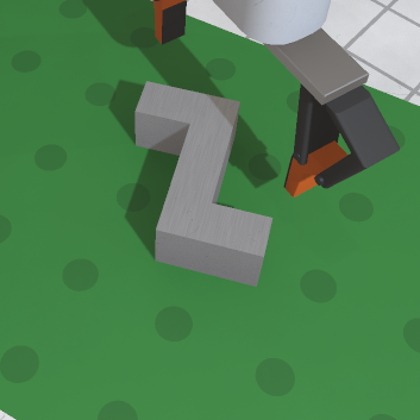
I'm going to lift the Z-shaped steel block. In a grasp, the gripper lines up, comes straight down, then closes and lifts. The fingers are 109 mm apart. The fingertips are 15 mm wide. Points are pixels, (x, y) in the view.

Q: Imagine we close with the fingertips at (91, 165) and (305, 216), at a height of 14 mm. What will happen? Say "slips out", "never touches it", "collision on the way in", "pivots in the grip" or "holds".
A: holds
